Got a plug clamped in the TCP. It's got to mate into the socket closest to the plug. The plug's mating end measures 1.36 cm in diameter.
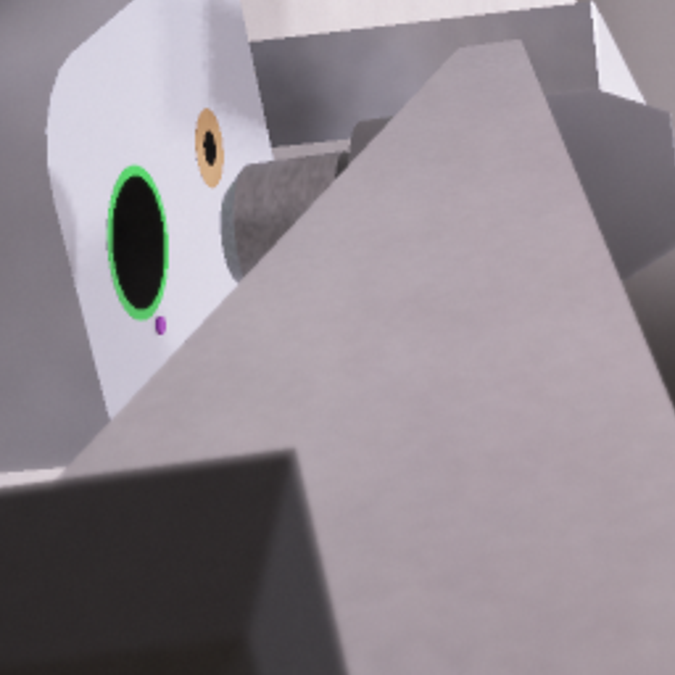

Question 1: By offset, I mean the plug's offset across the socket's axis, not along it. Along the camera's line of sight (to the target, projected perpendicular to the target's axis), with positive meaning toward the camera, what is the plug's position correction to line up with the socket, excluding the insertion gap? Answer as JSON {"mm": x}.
{"mm": -7.8}

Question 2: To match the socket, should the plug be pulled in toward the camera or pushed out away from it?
Pushed out

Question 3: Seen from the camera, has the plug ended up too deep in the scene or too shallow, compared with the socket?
Too shallow

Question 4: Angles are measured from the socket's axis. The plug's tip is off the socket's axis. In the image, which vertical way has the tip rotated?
Down

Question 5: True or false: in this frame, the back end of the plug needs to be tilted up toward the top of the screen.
False

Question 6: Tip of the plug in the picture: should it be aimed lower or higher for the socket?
higher
